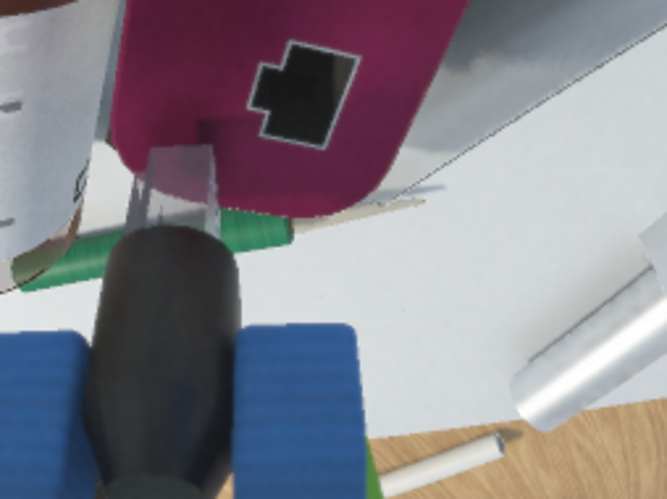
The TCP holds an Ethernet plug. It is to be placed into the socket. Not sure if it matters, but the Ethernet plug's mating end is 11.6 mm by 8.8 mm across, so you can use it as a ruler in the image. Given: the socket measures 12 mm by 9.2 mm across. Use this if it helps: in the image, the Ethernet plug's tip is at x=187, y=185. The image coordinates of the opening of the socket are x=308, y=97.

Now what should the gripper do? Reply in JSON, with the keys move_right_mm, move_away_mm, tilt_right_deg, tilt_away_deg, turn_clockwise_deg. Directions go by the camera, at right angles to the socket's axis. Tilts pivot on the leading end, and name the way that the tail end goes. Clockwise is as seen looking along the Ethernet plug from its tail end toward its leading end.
{"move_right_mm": 13.0, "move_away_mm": -9.5, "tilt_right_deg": 0, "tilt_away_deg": 0, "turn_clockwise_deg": 16}

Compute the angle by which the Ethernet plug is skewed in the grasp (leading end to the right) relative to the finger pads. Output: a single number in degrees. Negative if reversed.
0

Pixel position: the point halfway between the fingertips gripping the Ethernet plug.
x=167, y=361

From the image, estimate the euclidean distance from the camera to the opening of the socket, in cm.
7.7 cm

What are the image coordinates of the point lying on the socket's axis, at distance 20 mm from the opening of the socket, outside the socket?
x=319, y=221

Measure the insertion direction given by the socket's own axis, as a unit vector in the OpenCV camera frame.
[-0.03, -0.81, 0.59]

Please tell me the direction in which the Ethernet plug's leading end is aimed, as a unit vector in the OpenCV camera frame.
[-0.03, -0.81, 0.59]

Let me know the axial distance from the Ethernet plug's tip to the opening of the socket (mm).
4.2 mm

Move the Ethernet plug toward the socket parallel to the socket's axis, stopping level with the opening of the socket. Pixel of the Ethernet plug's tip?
x=189, y=163

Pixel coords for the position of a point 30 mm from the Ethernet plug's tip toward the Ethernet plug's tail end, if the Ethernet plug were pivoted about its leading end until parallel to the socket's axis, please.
x=163, y=418
